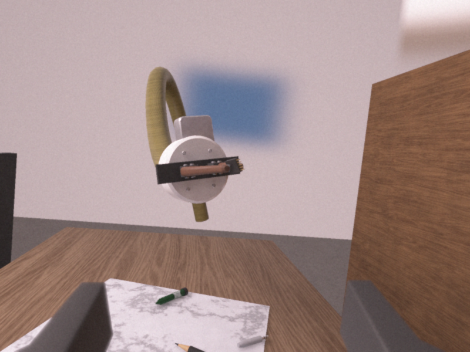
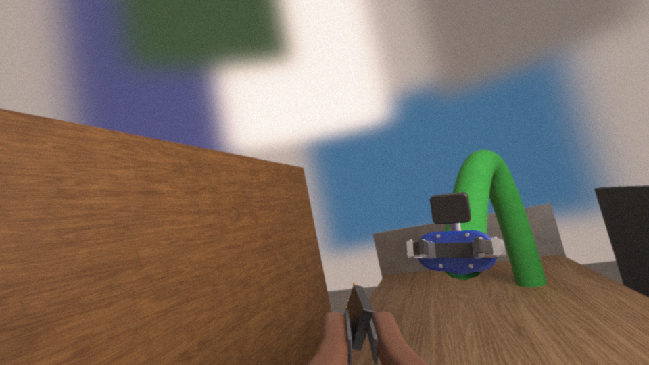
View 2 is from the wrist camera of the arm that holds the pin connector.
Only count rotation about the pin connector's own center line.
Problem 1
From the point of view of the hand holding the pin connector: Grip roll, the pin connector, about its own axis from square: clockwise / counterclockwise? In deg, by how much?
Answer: Clockwise, 18°
